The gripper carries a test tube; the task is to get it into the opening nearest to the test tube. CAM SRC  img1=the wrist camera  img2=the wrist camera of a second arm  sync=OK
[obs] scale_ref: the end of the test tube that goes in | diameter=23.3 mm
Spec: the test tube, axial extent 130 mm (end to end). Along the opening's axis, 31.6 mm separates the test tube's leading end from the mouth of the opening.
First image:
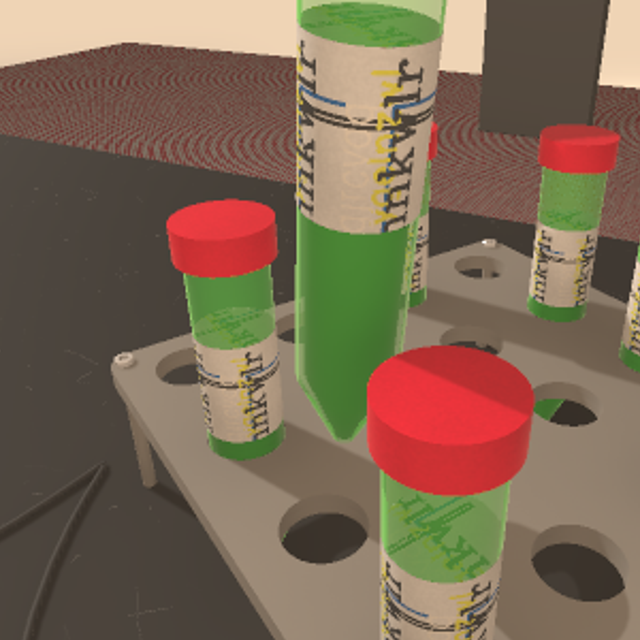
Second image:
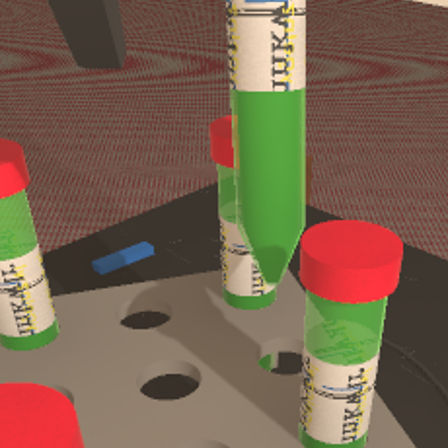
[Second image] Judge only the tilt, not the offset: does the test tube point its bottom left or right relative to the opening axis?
Right

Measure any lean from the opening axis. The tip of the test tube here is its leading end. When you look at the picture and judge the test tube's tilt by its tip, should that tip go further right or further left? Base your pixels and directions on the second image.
The tip should go further left.

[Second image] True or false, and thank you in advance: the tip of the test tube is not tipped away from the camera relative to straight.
True

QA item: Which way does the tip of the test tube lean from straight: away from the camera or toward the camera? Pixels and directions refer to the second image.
The tip leans 9.5° toward the camera.

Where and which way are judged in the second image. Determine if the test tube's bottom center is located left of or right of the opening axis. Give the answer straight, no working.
Left

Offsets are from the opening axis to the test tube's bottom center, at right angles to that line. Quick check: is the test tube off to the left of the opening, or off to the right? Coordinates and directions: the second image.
It's off to the left.
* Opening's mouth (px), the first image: (324, 527)
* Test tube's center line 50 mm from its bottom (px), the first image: (354, 264)

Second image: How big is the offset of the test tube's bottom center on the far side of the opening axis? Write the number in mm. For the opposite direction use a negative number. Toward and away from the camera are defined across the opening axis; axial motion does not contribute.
+1.7

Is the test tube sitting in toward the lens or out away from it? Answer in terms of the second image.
out
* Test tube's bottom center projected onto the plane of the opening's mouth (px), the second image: (271, 352)
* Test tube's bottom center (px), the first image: (343, 433)
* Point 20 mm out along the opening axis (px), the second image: (287, 312)
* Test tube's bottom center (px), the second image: (272, 282)
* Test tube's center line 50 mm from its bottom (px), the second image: (268, 136)
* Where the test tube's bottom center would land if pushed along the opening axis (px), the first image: (347, 527)
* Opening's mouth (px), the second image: (286, 355)

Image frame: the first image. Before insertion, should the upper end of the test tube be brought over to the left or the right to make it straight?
left

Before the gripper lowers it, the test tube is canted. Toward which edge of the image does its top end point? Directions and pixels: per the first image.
Right
